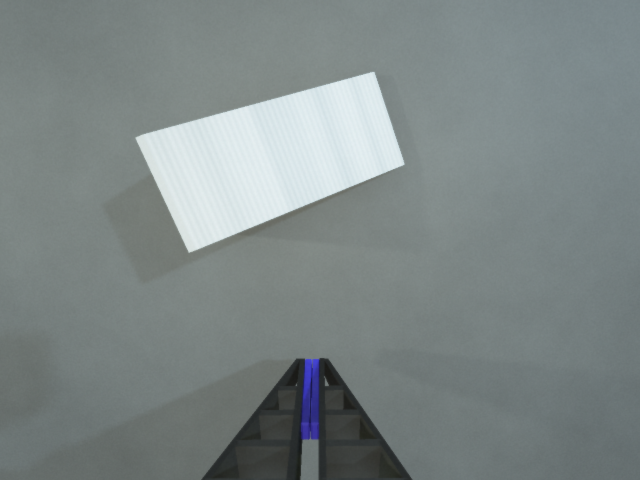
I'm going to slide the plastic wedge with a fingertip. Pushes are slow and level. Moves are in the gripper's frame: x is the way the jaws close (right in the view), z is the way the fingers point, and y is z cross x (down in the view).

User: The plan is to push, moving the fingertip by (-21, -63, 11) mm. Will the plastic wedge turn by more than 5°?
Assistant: Yes.

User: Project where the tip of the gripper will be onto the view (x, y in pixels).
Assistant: (239, 170)

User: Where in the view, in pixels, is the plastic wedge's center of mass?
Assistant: (265, 165)

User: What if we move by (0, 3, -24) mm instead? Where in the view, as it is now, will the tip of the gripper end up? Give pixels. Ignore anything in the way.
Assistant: (310, 437)

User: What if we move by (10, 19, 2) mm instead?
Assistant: (340, 403)

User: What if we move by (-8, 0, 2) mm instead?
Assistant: (289, 362)

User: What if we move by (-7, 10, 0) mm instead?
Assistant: (292, 388)
